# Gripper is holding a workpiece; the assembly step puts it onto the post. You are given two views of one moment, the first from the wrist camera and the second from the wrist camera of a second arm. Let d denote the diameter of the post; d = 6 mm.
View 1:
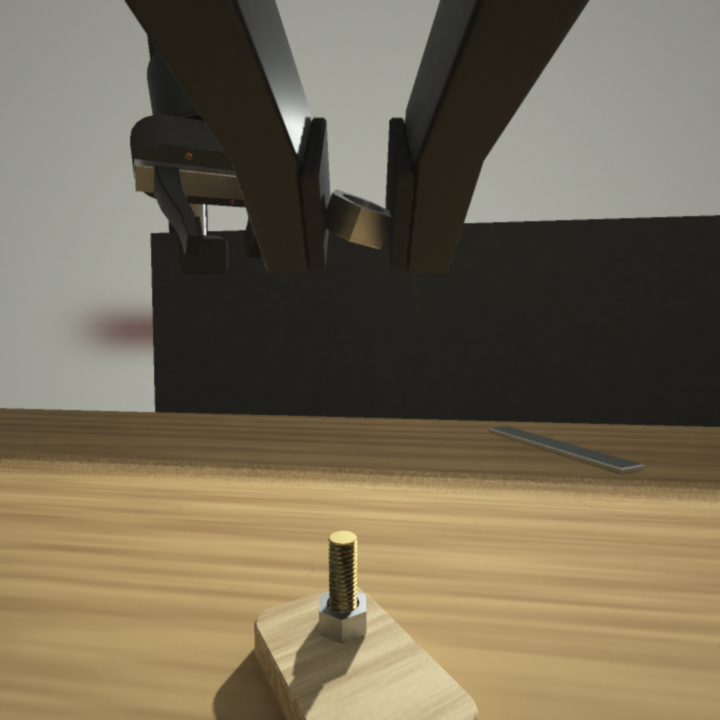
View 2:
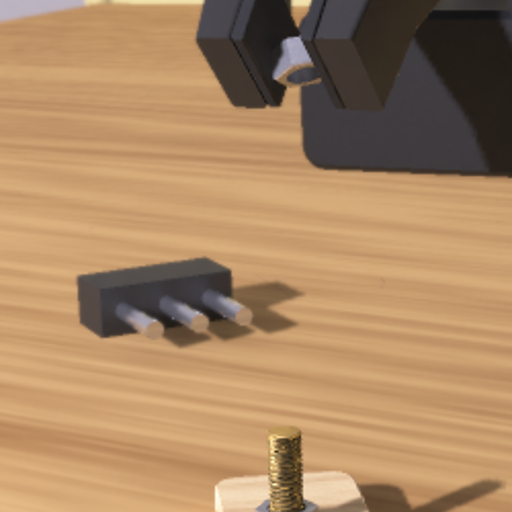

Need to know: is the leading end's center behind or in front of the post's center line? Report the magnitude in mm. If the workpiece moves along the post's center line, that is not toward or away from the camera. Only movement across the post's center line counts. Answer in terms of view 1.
18.7 mm in front

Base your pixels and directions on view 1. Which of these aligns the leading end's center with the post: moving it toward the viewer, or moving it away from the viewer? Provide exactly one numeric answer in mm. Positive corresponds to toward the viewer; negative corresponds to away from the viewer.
-18.7
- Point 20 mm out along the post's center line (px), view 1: (342, 441)
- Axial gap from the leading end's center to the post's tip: 57.8 mm
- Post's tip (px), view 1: (342, 537)
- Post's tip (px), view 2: (284, 430)
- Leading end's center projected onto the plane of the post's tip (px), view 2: (314, 397)
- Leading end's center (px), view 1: (352, 234)

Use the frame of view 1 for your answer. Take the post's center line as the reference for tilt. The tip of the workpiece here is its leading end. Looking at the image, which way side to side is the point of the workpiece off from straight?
Left

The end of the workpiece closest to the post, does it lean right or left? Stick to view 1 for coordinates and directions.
It leans left.
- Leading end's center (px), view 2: (306, 74)
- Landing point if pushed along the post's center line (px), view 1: (352, 590)
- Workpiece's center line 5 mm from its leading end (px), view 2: (300, 48)

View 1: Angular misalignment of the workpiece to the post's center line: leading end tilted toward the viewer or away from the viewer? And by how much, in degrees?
25° away

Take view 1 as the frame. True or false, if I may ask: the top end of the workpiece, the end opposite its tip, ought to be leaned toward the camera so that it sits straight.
False

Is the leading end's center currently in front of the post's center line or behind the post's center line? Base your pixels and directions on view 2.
Behind
